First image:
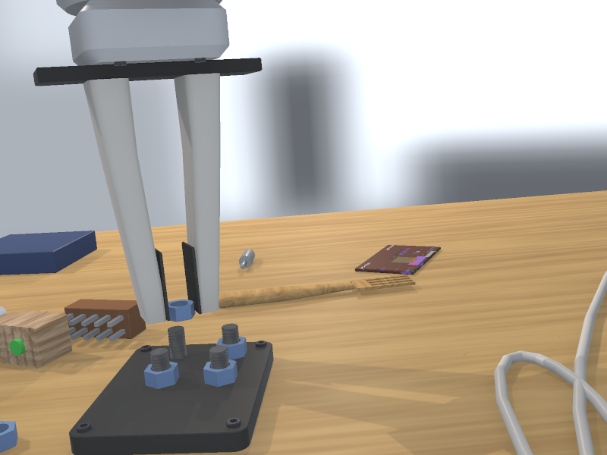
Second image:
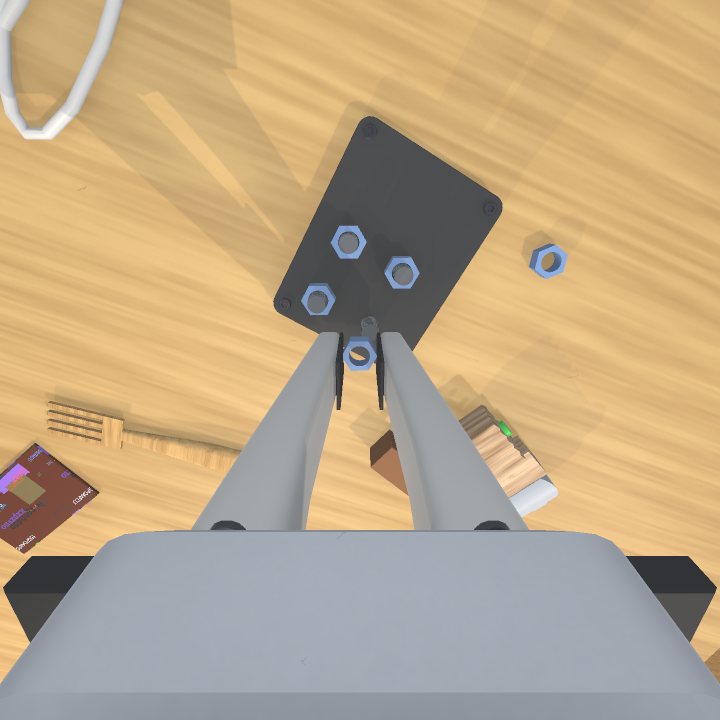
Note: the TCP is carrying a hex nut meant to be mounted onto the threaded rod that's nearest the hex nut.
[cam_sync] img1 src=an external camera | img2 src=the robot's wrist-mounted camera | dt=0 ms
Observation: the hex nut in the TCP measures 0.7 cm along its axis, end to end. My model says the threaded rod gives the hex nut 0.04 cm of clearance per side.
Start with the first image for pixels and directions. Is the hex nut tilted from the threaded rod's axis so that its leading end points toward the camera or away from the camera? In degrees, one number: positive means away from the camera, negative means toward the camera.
0
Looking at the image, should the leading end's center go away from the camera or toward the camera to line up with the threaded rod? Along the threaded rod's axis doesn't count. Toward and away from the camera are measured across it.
toward
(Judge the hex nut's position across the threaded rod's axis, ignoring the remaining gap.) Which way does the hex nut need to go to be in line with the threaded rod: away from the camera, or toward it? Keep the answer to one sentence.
It needs to go toward the camera.
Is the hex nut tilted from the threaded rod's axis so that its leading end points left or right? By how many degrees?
left, 1°
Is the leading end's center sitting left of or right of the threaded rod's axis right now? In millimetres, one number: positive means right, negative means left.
3
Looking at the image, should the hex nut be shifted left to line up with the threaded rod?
Yes
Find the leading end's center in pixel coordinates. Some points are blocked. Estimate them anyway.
(180, 317)
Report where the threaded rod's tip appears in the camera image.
(175, 328)
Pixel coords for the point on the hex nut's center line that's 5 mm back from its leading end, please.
(179, 307)
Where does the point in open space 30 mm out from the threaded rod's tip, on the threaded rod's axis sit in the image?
(168, 266)
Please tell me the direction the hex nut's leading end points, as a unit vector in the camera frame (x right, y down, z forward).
[0.05, 0.98, 0.19]
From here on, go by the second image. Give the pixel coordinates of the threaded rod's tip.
(370, 333)
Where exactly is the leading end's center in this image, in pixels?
(359, 350)
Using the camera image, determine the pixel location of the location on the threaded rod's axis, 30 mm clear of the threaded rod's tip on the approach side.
(372, 358)
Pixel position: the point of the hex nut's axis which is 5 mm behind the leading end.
(359, 354)
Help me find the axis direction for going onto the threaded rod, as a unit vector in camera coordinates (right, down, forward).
[0.00, -0.36, 0.93]
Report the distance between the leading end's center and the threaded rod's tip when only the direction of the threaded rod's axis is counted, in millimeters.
3 mm
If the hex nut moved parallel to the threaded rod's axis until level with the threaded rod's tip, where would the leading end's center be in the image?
(359, 348)
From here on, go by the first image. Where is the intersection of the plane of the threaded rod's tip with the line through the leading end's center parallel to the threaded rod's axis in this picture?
(181, 322)
